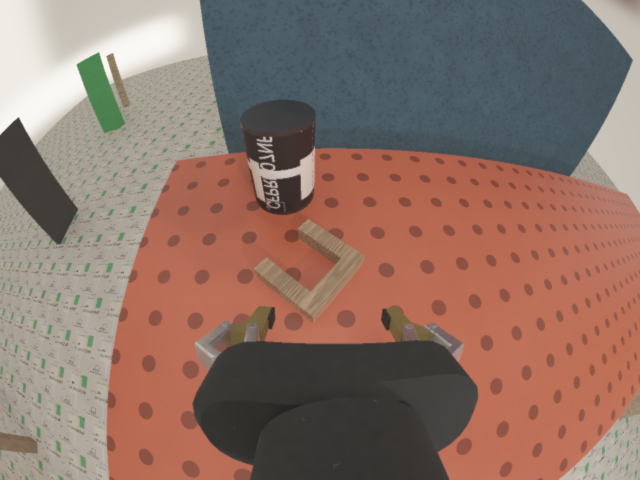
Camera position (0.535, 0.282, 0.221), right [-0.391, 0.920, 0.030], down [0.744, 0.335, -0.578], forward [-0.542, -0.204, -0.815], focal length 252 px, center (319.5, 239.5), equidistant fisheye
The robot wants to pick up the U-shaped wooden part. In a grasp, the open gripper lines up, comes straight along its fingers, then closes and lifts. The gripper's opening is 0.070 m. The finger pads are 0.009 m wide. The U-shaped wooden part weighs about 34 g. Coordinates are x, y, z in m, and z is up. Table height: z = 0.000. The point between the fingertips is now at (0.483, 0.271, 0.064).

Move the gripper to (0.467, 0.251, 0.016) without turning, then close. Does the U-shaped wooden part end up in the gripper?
No

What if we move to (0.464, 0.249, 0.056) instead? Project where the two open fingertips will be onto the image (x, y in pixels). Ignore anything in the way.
(262, 282) and (358, 284)

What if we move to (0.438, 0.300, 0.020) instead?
(335, 297) and (412, 296)

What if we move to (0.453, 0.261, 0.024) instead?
(286, 293) and (368, 294)

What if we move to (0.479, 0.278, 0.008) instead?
(292, 333) and (373, 333)
